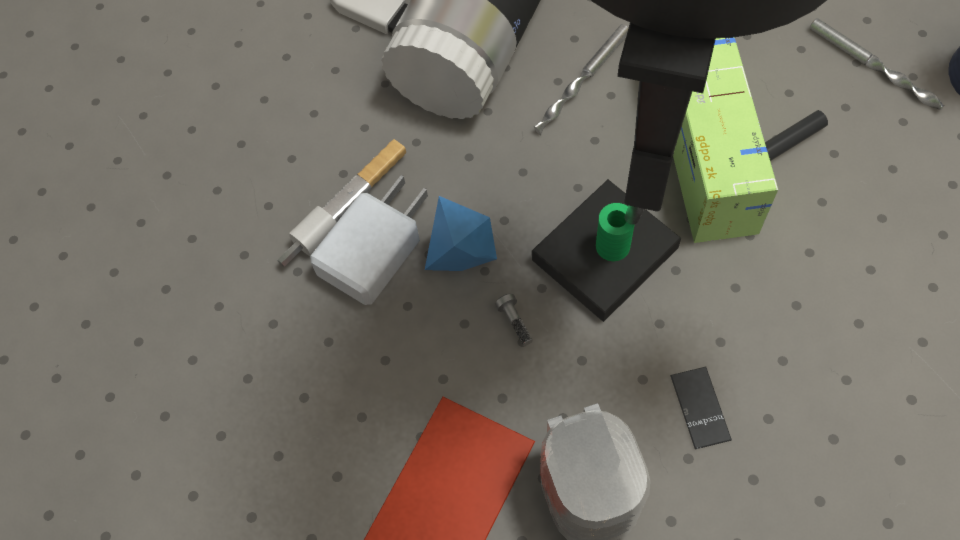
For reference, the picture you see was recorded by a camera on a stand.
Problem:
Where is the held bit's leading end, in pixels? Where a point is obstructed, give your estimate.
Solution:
(632, 217)
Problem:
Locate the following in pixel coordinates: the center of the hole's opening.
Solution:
(617, 218)
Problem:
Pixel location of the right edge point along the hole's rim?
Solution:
(626, 220)
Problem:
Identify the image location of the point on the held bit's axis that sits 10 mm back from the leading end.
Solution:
(634, 211)
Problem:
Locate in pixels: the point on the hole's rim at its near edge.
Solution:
(615, 227)
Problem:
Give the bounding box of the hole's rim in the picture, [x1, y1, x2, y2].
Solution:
[607, 210, 626, 227]
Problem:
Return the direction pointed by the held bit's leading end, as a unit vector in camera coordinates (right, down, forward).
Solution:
[0.03, 0.22, 0.98]
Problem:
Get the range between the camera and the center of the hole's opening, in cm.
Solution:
43.1 cm
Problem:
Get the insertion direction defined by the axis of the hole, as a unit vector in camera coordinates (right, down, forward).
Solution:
[0.05, 0.42, 0.91]
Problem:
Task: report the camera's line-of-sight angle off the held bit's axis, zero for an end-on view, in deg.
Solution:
17 degrees
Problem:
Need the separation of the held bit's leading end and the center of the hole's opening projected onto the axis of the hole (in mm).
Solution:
3 mm
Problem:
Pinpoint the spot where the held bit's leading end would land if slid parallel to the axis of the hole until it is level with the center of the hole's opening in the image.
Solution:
(631, 221)
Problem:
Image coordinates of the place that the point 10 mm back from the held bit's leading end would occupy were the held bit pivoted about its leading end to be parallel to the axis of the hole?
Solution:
(634, 206)
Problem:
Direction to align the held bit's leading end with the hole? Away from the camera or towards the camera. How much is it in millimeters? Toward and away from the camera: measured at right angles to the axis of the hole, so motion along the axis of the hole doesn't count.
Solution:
0 mm
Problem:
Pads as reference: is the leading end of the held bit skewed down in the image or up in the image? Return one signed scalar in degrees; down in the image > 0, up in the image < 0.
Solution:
-12
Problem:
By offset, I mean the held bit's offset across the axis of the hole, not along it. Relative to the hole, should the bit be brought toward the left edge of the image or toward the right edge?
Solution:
It should be brought toward the left edge.
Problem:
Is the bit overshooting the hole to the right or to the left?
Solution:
right
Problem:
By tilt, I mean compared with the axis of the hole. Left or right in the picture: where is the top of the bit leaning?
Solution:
Right
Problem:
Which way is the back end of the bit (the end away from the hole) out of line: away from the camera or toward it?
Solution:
Toward it
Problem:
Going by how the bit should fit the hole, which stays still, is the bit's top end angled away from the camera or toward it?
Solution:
The top end is angled 12 degrees toward the camera.
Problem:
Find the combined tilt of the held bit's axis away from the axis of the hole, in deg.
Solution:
12 degrees
